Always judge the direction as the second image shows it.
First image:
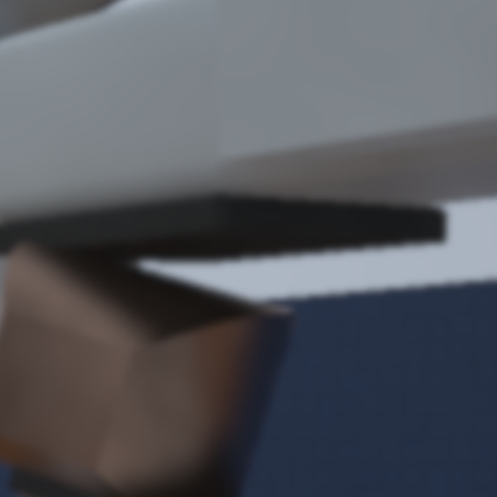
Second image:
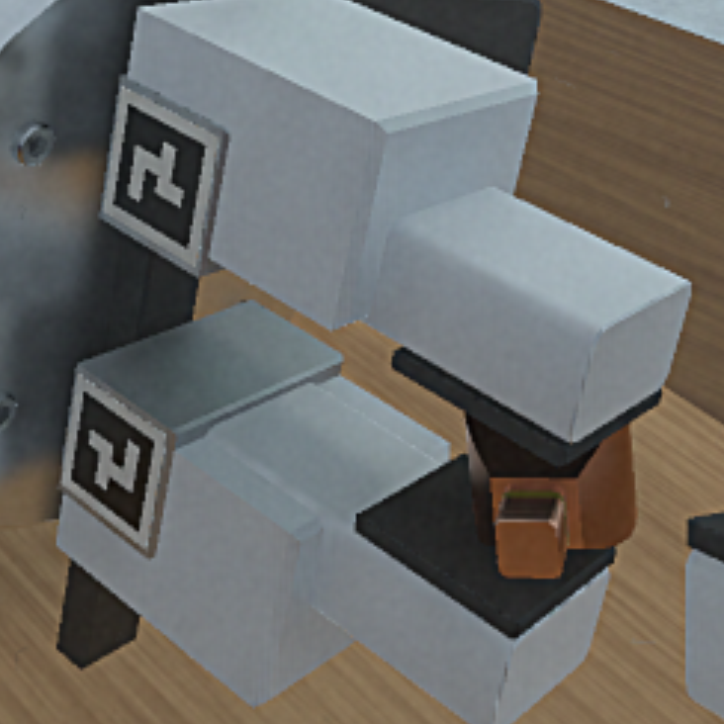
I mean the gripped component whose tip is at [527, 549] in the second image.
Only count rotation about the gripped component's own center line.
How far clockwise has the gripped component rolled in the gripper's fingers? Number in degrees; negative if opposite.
-18
